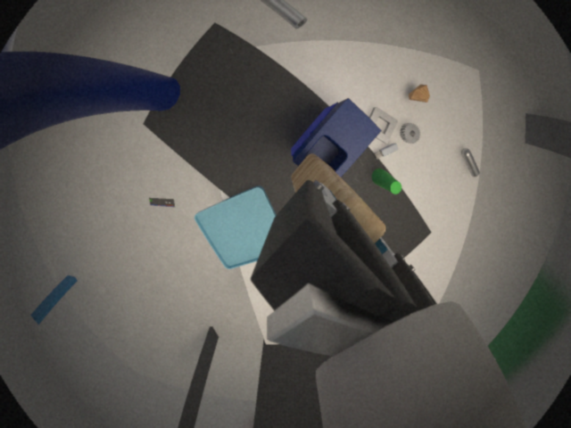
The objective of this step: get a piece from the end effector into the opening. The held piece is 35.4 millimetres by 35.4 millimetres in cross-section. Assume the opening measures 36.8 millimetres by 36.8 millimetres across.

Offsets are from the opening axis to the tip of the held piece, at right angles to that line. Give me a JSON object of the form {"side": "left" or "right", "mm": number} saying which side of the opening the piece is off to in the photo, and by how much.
{"side": "left", "mm": 16}
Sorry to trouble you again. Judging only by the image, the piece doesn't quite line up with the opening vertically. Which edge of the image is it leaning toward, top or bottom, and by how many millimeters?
Bottom, 17 mm
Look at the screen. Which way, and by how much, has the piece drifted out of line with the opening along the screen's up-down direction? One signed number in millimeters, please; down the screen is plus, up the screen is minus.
+17 mm
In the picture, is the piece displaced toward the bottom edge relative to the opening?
Yes
